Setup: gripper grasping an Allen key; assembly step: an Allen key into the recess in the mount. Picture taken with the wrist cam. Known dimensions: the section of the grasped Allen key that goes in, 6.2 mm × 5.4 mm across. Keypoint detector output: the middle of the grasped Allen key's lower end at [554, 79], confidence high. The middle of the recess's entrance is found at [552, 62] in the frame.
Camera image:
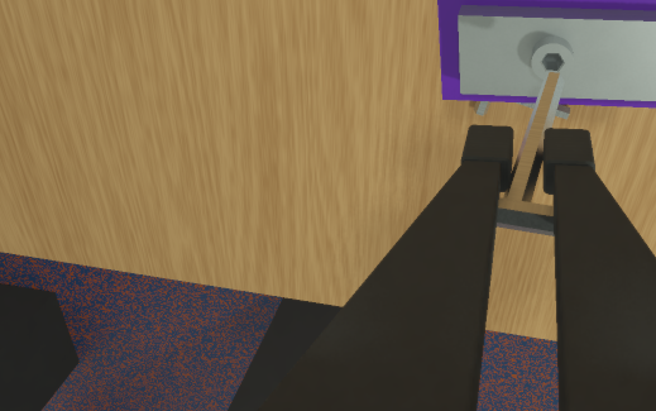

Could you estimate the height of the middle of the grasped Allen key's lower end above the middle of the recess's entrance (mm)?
21.0 mm
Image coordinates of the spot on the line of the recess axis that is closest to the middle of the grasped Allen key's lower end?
[553, 93]
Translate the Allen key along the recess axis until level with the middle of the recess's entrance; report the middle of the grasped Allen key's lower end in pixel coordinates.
[553, 49]
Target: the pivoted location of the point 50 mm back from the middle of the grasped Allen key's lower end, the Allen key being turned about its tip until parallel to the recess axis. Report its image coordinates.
[558, 186]
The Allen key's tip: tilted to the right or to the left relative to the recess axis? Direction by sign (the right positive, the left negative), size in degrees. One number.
9
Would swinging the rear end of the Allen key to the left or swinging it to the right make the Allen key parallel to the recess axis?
Right
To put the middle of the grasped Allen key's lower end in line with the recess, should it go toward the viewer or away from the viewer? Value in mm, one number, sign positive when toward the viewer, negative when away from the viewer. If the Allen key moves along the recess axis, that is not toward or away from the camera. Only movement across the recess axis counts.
-4.7
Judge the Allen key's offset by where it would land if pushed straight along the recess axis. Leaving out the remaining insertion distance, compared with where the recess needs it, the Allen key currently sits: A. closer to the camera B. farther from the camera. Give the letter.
A
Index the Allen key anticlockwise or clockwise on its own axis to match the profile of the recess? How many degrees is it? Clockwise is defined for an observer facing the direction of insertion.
0 deg
